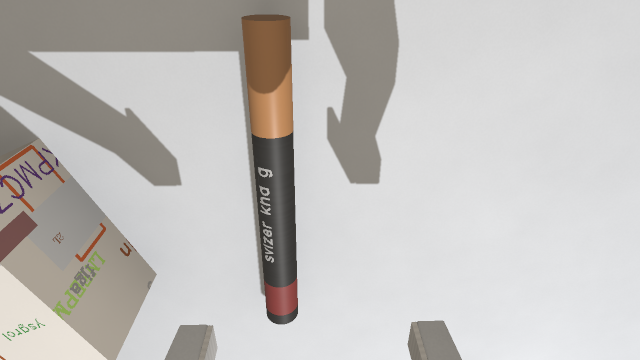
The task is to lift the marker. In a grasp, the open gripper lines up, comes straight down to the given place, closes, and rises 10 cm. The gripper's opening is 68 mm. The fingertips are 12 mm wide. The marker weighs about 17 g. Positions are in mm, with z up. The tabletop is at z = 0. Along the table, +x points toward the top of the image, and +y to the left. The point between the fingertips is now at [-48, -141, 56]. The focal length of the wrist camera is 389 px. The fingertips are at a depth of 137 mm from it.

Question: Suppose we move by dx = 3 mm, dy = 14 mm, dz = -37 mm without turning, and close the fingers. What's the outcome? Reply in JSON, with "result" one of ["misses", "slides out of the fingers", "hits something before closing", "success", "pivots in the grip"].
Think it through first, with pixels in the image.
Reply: Open fingertips: [200, 259] and [359, 257]
Their height above the table: 19 mm
Way in: clear.
Between the pads: nothing. They close 3 mm short of it.
Answer: {"result": "misses"}

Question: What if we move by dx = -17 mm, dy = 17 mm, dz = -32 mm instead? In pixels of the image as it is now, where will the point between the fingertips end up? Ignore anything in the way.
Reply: [273, 300]

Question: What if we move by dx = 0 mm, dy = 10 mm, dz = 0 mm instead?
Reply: [284, 335]
